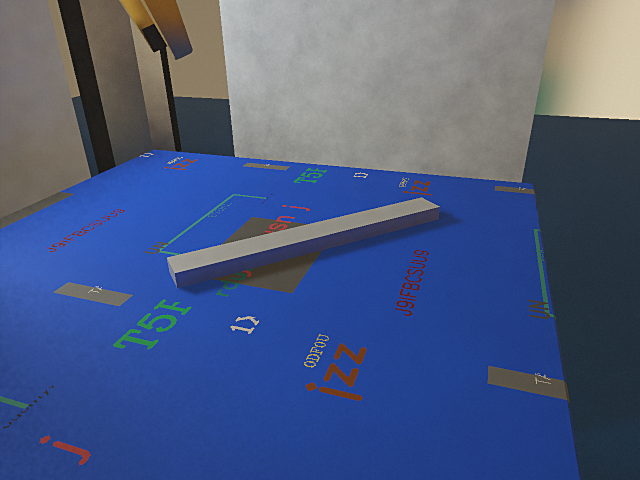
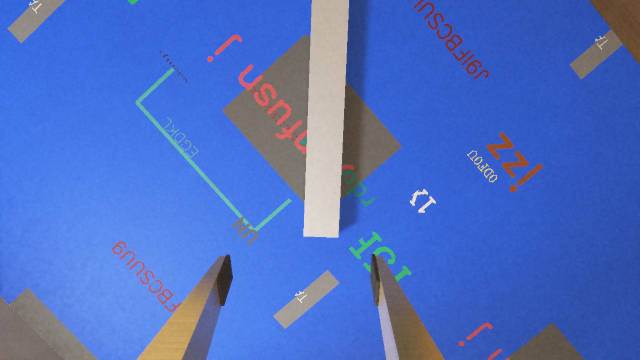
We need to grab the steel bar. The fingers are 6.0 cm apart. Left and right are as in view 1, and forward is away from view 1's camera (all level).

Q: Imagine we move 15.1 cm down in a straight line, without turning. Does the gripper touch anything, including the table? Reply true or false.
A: false
